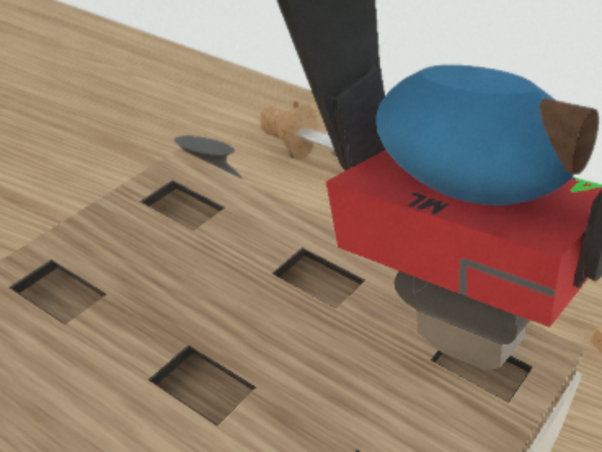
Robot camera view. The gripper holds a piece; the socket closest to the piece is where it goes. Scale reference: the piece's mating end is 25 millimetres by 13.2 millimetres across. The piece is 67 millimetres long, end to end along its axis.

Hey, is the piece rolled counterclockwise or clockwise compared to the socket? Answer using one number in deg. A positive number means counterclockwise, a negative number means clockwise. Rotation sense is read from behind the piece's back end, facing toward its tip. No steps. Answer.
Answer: 1
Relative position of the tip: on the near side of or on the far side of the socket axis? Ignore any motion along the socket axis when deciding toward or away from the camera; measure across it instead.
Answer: near side
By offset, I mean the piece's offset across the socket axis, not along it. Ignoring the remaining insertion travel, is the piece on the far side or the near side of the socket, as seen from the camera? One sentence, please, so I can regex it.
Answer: It is on the near side.
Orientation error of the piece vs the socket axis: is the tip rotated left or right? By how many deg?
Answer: 2° right
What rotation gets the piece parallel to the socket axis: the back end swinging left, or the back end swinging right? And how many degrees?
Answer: 2° right
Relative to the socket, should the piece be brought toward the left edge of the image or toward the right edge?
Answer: It should be brought toward the right edge.
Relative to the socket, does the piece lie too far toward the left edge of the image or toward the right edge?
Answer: It lies too far toward the left edge.
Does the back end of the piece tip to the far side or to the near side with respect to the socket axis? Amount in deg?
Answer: 12° to the far side
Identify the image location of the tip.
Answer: (470, 353)
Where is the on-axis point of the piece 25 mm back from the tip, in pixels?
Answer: (472, 276)
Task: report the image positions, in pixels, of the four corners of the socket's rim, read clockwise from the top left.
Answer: (457, 328), (531, 367), (508, 401), (431, 359)
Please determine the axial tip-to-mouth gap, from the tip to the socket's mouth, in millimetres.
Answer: 6.4
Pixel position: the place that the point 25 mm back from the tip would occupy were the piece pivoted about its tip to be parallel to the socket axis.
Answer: (474, 291)
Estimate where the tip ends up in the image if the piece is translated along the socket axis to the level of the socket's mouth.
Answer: (469, 367)
